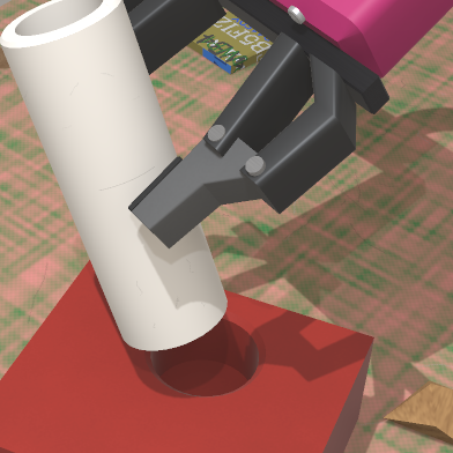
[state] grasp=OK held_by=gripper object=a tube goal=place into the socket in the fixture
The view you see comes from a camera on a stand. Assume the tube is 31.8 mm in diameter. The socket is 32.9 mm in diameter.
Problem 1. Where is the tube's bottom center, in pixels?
(173, 316)
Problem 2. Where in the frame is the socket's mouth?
(205, 350)
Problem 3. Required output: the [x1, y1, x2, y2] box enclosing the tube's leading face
[121, 283, 227, 350]
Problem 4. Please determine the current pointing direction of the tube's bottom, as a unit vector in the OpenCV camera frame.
[0.31, 0.80, 0.51]
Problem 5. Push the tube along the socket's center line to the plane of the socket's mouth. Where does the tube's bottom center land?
(173, 367)
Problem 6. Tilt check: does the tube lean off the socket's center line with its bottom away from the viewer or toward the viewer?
Toward
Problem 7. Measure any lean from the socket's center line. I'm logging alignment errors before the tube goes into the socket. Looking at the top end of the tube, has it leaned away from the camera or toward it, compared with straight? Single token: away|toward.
away
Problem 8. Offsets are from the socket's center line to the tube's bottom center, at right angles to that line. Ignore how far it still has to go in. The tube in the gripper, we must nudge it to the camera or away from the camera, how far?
Away from the camera, 7.4 mm.
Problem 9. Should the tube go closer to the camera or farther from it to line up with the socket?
Farther
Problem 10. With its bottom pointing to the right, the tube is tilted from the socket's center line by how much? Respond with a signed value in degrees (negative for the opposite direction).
19
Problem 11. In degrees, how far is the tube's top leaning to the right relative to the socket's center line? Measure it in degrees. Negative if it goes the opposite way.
-19
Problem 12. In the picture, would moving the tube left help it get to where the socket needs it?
No
